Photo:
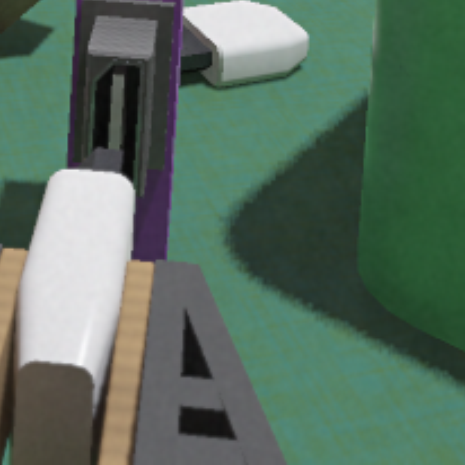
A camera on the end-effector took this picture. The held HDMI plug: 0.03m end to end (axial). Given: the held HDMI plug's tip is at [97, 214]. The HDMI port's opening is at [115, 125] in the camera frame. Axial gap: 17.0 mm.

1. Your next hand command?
It's lined up and straight, so guide it straight in.
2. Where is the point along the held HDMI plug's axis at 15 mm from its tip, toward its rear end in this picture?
[77, 315]
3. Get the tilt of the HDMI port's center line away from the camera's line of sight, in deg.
28°
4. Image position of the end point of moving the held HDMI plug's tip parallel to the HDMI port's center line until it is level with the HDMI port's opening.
[114, 127]
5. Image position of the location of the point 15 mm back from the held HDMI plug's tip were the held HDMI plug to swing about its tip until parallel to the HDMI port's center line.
[77, 315]
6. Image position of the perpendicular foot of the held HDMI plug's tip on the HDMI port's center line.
[98, 211]
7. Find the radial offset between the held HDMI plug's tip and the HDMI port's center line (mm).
0 mm
